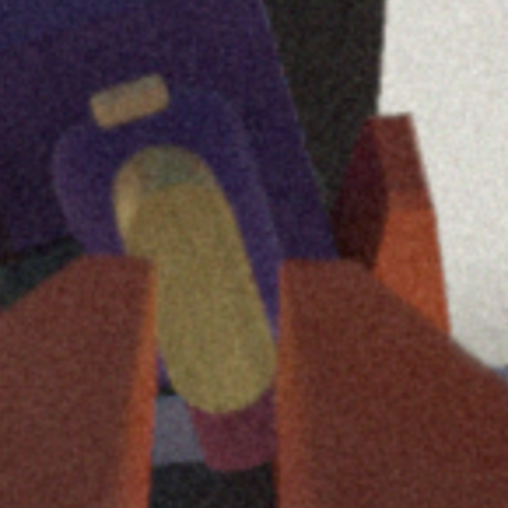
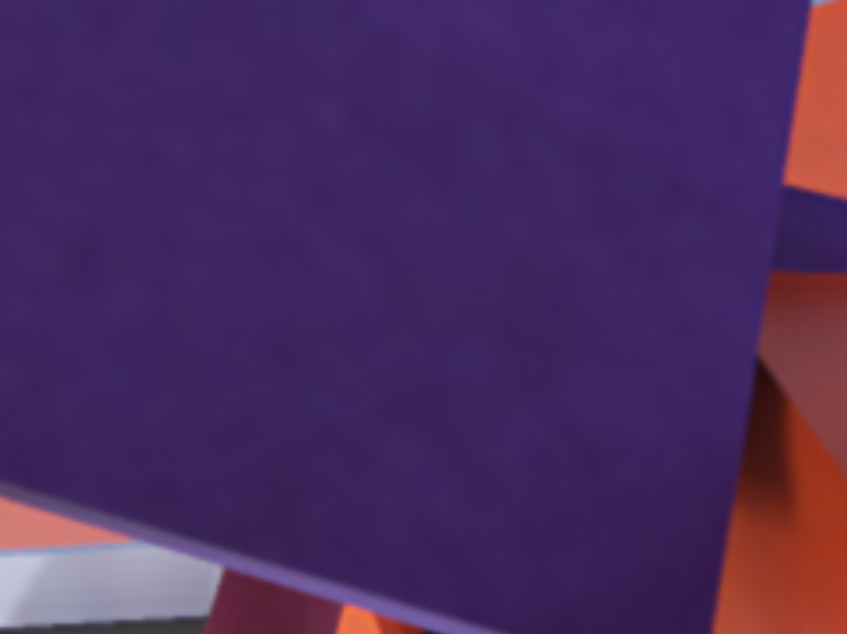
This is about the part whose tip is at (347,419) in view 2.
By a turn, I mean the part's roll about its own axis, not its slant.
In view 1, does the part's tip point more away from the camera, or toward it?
Toward
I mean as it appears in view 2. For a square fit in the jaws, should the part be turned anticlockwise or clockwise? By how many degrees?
15° anticlockwise
